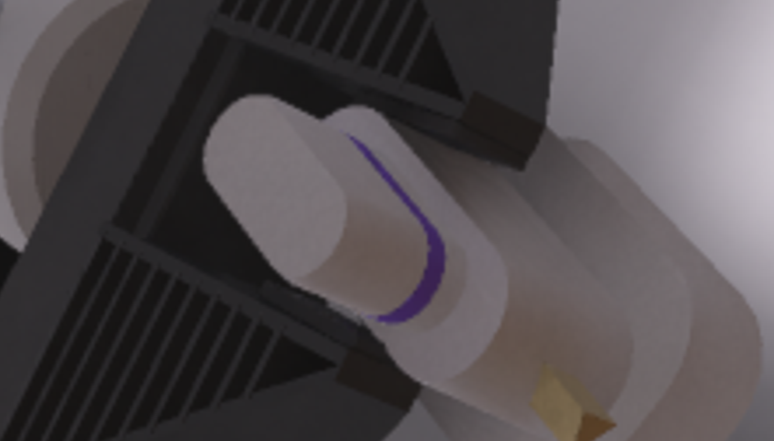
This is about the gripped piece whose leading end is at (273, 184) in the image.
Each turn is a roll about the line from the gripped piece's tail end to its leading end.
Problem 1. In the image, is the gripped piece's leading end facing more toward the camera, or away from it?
Toward
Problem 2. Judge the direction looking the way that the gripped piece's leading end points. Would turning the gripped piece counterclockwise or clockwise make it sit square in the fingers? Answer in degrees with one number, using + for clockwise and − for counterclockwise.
+19
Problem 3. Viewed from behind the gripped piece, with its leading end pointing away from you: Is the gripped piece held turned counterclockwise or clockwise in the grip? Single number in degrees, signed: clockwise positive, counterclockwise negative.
-19
